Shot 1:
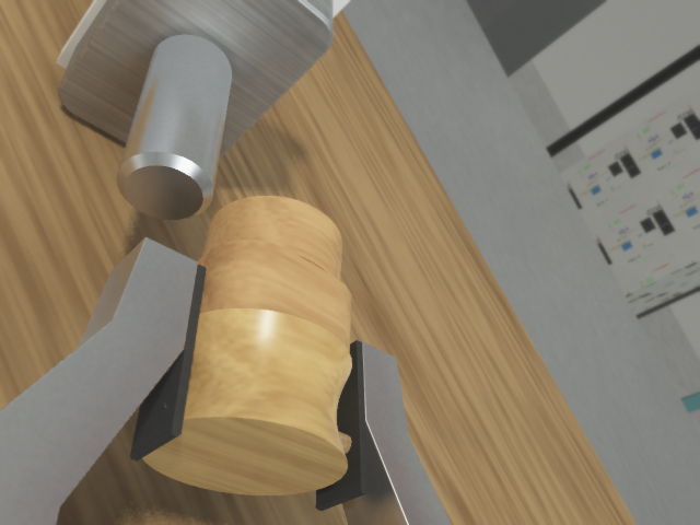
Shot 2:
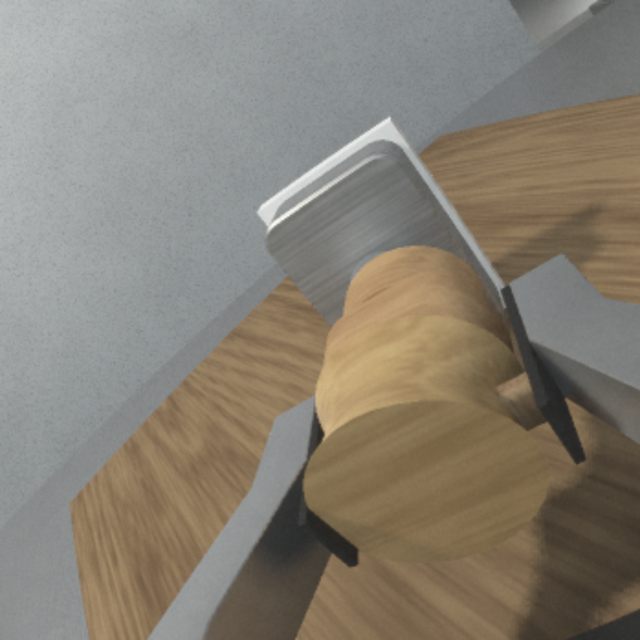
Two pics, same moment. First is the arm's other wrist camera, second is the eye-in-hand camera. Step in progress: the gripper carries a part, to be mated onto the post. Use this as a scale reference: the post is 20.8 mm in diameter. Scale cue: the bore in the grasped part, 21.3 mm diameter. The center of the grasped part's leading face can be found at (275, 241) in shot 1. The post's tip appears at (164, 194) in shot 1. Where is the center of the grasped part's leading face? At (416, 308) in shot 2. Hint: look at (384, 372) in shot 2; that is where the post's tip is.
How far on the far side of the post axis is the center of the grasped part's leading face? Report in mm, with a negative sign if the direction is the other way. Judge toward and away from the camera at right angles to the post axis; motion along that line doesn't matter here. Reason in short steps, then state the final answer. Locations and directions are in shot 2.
Shot 2: leading end at (416, 308), post at (384, 372)
Shot 1: leading end at (275, 241), post at (164, 194)
Let g be the gap along the axis, d the offset away from shot 2's camera, and s the offset to the right in shot 2
s ≈ 6.9 mm
In shot 2 it looks -12.4 mm out along the axis: 0.57 g + 0.82 d - 0.03 s = -12.4
In shot 1 it looks 23.7 mm across the axis (right is positive): -0.82 d + 0.57 s = 23.7
Solving: g = 13.3 mm, d = -24.1 mm
So: -24.1

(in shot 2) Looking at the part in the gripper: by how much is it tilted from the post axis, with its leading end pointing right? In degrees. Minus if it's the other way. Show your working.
Leading end at (416, 308)
30 mm back along its center line: (422, 412)
If it were straight, that would be at (422, 402)
The difference has a component of 0.2 px right
At about 6.44 px/mm, that's 0.2 / 6.44 = 0.0 mm
Its tail end leans asin(0.0 / 30) = 0° that way
So: 0

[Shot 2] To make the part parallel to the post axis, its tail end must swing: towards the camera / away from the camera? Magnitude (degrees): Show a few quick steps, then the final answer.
If it were straight, the part would be seen about 29° from end-on
It's seen about 33° from end-on
Its tail end leans 33 - 29 = 4° away from the camera, so its leading end points towards the camera
So: Towards, 4 degrees
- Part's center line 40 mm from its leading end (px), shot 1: (249, 422)
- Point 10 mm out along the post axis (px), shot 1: (156, 228)
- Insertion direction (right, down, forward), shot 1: [-0.02, -0.78, 0.63]
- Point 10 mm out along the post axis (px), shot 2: (383, 398)
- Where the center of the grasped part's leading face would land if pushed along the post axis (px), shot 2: (413, 278)
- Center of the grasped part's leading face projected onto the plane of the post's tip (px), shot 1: (278, 195)

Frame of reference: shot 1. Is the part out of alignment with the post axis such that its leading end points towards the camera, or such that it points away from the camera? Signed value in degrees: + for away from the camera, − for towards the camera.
-2

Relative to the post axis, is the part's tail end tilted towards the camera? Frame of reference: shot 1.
No
